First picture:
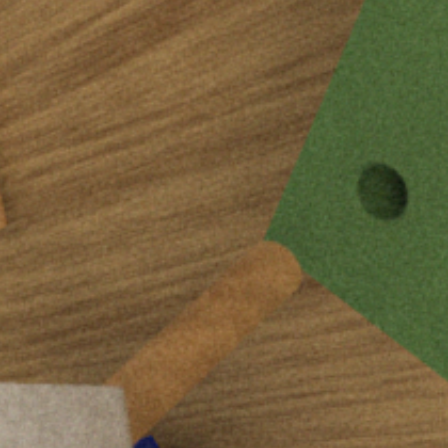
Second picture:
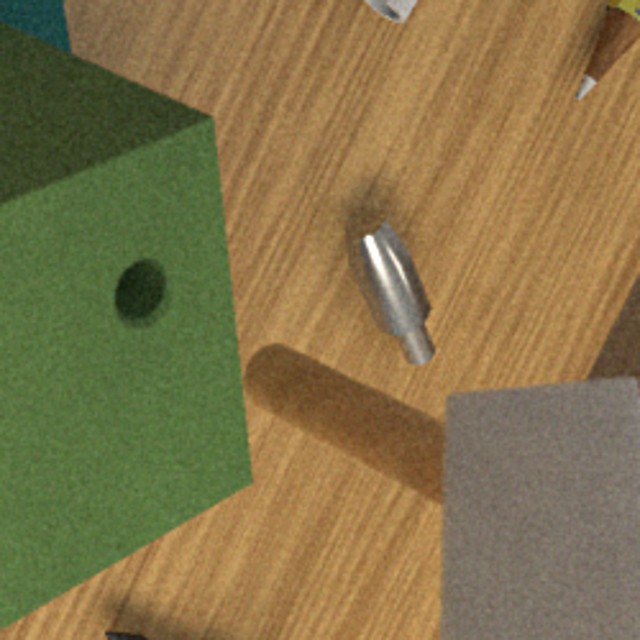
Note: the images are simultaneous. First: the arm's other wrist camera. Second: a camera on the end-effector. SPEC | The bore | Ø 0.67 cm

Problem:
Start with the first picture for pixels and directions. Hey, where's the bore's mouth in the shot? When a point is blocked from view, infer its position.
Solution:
(378, 194)

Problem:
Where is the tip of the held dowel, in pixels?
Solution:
(275, 266)

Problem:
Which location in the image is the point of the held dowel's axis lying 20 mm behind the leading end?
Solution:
(162, 373)

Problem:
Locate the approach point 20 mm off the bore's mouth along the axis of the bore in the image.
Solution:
(271, 259)

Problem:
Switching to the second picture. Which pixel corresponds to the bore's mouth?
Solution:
(144, 291)

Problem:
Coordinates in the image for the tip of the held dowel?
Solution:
(271, 375)

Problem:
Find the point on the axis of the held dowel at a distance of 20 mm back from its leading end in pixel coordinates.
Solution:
(400, 441)

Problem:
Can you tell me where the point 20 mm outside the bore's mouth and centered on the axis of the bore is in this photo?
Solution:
(273, 363)

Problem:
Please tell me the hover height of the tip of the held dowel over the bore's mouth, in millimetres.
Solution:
21.0 mm

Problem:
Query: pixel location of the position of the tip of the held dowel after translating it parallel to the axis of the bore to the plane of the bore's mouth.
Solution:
(136, 300)

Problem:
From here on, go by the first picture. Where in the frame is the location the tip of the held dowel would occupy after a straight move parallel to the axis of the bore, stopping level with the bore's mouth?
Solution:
(388, 197)

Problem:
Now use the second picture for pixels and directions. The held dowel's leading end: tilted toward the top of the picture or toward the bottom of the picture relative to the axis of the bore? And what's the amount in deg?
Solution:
down, 1.4°

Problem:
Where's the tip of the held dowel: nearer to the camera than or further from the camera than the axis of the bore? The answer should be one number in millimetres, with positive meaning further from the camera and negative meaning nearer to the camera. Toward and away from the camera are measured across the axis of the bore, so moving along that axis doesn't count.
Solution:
-0.5

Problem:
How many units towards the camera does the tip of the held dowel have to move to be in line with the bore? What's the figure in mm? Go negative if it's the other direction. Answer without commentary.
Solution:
-0.5

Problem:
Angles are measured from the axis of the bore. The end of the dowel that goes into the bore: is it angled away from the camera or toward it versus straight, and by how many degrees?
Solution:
Away from the camera, 10.1°

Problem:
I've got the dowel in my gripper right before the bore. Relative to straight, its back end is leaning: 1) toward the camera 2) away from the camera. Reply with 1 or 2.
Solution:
1

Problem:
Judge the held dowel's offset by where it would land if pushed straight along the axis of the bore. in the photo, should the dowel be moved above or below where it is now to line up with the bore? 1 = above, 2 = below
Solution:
1

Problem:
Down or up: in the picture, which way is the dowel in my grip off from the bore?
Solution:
down

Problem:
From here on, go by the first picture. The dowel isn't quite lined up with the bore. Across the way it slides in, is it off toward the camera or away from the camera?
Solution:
toward

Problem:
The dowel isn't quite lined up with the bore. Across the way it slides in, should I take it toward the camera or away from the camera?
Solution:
away
